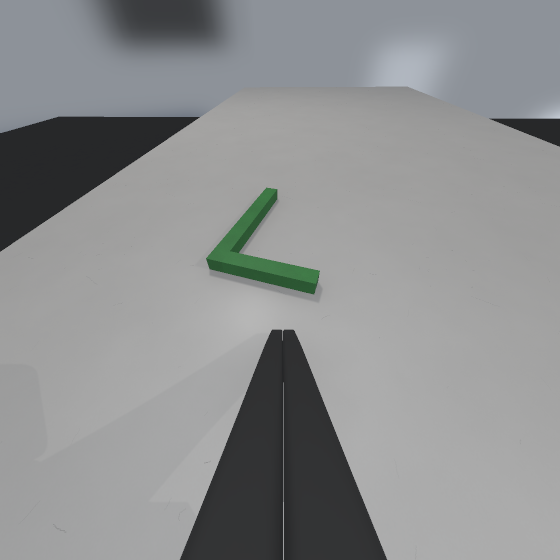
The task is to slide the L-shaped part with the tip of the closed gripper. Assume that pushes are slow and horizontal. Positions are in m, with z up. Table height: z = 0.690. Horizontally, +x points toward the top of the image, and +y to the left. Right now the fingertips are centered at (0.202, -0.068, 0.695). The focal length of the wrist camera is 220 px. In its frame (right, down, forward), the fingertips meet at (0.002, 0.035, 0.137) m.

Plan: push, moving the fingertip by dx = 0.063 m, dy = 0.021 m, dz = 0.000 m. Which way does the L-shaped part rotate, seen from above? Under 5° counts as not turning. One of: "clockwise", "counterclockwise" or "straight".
straight

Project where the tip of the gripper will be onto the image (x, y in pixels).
(256, 267)
